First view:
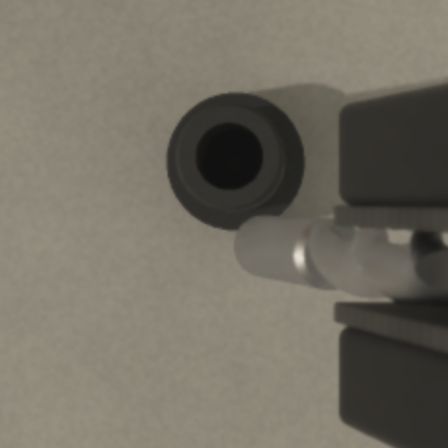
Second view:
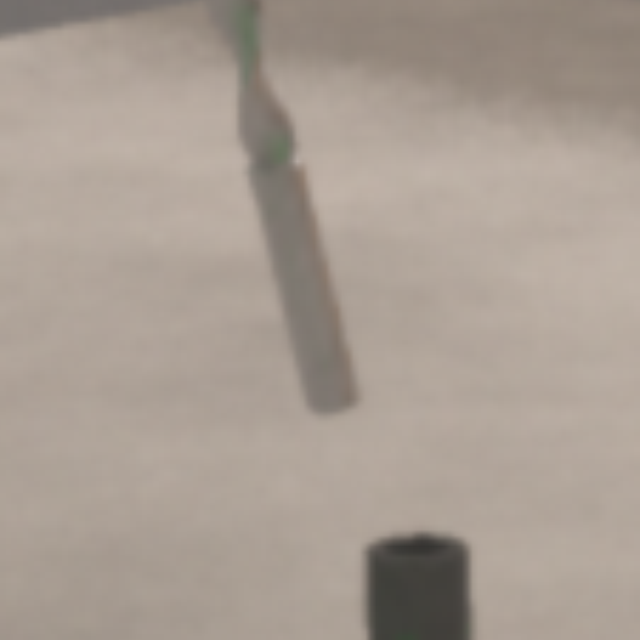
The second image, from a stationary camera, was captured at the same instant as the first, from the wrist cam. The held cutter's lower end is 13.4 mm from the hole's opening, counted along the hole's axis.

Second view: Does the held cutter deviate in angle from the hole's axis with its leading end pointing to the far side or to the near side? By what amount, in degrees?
far side, 6°

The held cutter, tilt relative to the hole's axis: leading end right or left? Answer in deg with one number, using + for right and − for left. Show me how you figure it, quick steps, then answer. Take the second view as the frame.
Leading end at [335, 406]
30 mm back along its center line: [265, 127]
If it were straight, that would be at [323, 112]
The difference has a component of 58.6 px left
At about 10.3 px/mm, that's 58.6 / 10.3 = 5.7 mm
Its tail end leans asin(5.7 / 30) = 11° that way, so its leading end points right
So: 11

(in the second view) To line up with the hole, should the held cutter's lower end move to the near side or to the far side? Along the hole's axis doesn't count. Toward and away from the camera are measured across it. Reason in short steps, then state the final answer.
Leading end at [335, 406], hole at [416, 546]
Gap along the axis ≈ 13.4 mm
Pushed straight in, it lands at [340, 535]
Its miss has a component of 14.1 px to the far side
Scale that way ≈ 2.69 px/mm
Offset = 14.1 / 2.69 = 5.2 mm
So: near side
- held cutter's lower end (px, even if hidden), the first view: [262, 246]
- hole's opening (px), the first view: [229, 156]
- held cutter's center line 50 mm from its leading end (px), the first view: [415, 264]
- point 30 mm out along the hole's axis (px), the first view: [214, 143]
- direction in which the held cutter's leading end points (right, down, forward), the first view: [-0.22, 0.00, 0.98]
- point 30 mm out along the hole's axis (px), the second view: [406, 253]
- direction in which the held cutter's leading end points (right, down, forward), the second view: [0.17, 0.92, 0.36]
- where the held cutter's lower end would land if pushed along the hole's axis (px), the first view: [266, 244]
